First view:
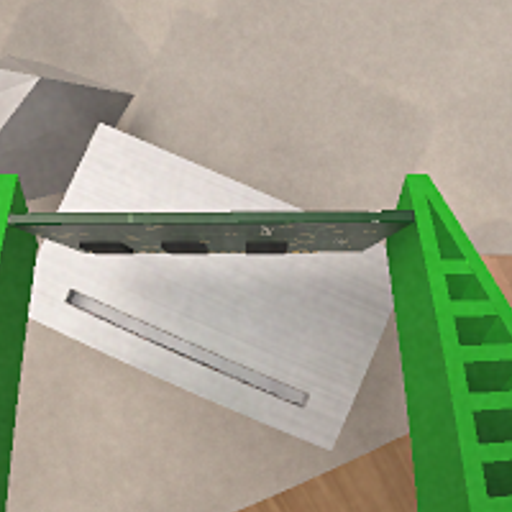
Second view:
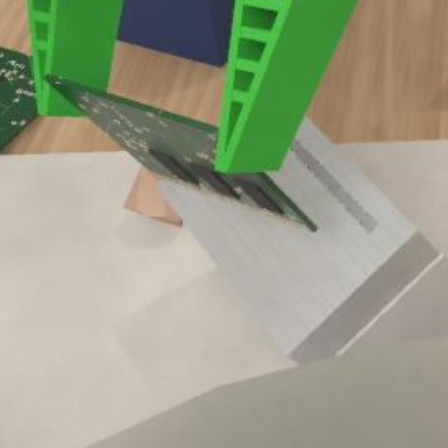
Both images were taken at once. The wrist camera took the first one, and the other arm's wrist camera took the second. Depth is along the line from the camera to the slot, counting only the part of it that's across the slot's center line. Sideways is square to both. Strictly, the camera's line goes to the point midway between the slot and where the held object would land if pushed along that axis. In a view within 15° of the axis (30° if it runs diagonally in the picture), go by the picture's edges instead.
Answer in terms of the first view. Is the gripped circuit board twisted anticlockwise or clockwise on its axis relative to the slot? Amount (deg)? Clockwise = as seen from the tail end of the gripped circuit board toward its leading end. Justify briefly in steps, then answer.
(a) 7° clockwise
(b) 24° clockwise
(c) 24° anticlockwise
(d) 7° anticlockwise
Across its leading end, its midline runs from (89, 249) to (357, 248)
Matched to the slot, that would run from (101, 196) to (347, 303)
So it's rolled about 24° anticlockwise
=> c

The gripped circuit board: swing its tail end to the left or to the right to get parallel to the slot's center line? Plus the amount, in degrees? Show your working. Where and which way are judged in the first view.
Leading end at (222, 249)
50 mm back along its center line: (208, 218)
If it were straight, that would be at (228, 213)
The difference has a component of 20.0 px to the left
At about 7.47 px/mm, that's 20.0 / 7.47 = 2.7 mm
Its tail end leans asin(2.7 / 50) = 3° that way, so its leading end points to the right
=> 3° right

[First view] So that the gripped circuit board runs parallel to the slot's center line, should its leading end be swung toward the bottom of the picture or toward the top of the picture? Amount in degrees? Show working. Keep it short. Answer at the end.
Leading end at (222, 249)
50 mm back along its center line: (208, 218)
If it were straight, that would be at (228, 213)
The difference has a component of 5.6 px toward the bottom of the picture
At about 7.39 px/mm, that's 5.6 / 7.39 = 0.8 mm
Its tail end leans asin(0.8 / 50) = 1° that way, so its leading end points toward the top of the picture
=> 1° down

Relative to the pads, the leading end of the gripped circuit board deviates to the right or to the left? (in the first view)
right

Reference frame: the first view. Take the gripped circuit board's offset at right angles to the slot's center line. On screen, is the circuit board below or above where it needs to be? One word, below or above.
above

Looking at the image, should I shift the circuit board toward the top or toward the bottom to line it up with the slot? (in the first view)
Shift it toward the bottom of the image.
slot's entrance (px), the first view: (186, 349)
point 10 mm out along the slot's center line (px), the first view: (184, 351)
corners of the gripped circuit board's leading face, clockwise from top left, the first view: (89, 245), (357, 244), (357, 252), (89, 253)
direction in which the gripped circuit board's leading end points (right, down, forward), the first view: [0.05, 0.14, 0.99]
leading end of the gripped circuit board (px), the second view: (233, 201)
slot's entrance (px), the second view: (315, 167)
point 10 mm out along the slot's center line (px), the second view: (298, 150)
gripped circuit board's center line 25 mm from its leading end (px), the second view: (185, 156)
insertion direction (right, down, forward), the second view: [0.41, 0.45, 0.79]
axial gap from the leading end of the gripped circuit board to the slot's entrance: 14.8 mm
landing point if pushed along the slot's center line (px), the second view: (260, 224)
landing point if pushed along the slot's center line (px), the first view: (221, 256)

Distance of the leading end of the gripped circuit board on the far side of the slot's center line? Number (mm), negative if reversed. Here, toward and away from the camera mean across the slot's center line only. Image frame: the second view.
0.3
